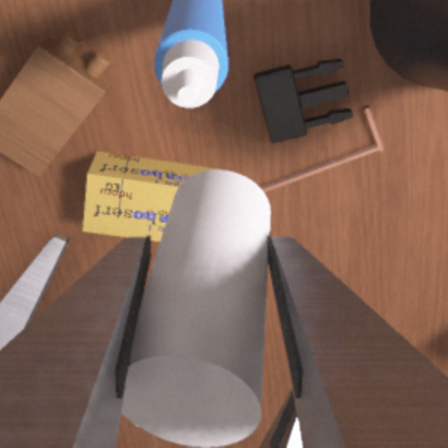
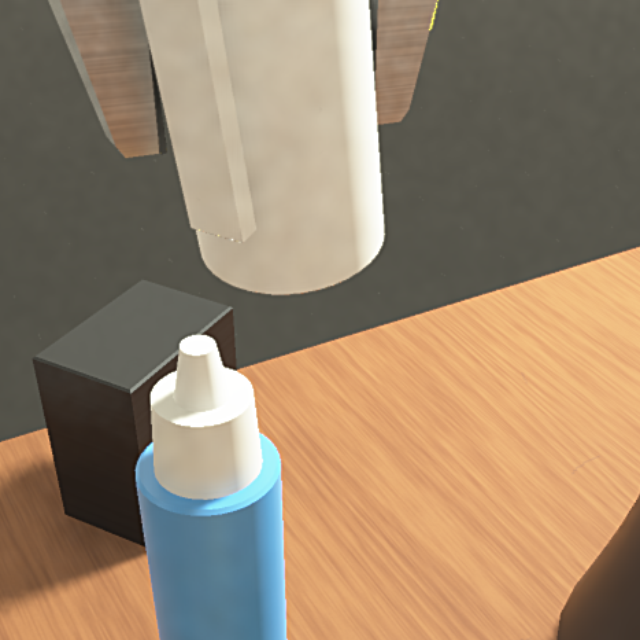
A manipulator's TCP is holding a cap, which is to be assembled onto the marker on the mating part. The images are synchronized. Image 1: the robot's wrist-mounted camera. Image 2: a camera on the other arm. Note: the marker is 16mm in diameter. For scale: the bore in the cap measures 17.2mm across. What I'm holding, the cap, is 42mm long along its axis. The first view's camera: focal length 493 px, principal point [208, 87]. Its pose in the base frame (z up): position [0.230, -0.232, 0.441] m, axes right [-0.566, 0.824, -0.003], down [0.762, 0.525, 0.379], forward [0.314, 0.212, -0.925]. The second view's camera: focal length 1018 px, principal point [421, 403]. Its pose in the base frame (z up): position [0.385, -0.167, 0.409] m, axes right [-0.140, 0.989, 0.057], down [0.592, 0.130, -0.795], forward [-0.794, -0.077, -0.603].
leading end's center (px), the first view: [221, 208]
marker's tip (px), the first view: [187, 95]
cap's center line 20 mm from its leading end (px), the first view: [208, 282]
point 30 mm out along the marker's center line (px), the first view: [180, 157]
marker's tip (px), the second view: [197, 344]
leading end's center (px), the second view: [292, 238]
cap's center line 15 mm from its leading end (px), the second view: [275, 120]
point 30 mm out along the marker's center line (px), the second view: [178, 136]
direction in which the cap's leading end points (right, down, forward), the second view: [0.03, 0.71, 0.71]
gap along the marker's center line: 23.3 mm
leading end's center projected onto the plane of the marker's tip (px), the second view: [296, 399]
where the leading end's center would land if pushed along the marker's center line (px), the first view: [219, 154]
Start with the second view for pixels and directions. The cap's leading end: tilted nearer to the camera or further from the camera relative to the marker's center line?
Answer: further
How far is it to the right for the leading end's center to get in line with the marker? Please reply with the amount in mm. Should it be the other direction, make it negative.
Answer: -12.5
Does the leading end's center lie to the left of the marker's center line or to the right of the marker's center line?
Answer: right
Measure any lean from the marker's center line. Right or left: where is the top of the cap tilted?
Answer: left
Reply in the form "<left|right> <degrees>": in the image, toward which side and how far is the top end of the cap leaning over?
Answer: left 6
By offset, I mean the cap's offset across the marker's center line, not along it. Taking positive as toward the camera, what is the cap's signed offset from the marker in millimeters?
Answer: +13.7 mm
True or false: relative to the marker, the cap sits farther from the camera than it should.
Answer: False
